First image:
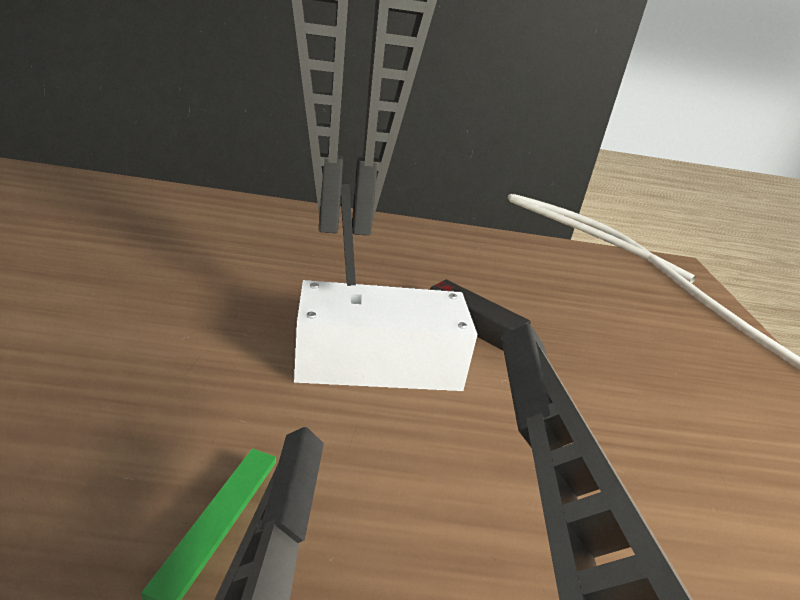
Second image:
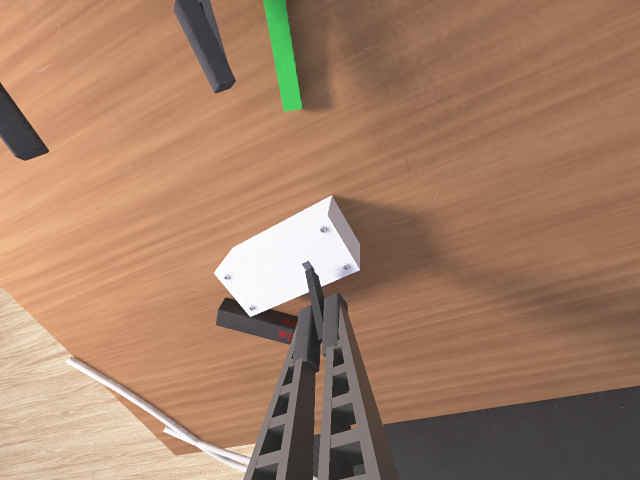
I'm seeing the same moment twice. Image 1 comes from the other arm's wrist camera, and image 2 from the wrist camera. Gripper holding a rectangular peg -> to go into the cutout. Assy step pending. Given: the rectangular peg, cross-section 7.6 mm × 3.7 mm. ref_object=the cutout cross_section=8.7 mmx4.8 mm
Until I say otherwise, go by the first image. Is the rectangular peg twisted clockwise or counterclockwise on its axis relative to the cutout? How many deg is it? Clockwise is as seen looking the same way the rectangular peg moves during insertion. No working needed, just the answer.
3° counterclockwise
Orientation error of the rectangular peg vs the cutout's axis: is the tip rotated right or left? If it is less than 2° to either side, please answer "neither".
Right
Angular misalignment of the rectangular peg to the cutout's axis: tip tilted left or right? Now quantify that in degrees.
9° right
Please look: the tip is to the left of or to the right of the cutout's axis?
Left
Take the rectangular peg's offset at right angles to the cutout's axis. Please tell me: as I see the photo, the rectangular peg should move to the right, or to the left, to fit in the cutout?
To the right
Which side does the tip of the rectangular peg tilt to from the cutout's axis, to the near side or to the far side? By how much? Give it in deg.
16° to the near side
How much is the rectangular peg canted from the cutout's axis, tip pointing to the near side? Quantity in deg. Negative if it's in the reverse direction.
16
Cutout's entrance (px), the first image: (356, 298)
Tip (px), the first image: (351, 283)
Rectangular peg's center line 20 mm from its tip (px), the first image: (348, 238)
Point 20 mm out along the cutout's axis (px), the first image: (360, 259)
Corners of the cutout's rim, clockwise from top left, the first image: (350, 293), (361, 294), (361, 304), (350, 303)
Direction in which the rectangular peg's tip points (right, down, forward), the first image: [0.04, 0.97, 0.25]
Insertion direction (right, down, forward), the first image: [-0.13, 0.85, 0.50]
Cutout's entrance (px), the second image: (309, 268)
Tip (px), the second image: (311, 273)
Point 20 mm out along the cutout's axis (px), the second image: (303, 289)
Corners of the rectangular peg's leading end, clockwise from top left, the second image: (304, 271), (310, 267), (318, 275), (312, 279)
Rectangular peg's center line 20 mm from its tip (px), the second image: (318, 301)
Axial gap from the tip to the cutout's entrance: 8 mm
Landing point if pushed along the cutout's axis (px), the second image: (313, 266)
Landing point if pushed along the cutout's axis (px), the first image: (349, 298)
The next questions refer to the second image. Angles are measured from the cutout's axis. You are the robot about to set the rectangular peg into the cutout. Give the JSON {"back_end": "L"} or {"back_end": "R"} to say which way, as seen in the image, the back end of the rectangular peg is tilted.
{"back_end": "R"}
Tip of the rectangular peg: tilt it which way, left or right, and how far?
18° to the right
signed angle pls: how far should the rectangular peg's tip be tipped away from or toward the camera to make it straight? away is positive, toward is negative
+7°
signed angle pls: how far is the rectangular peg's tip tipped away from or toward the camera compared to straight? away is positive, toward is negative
-7°
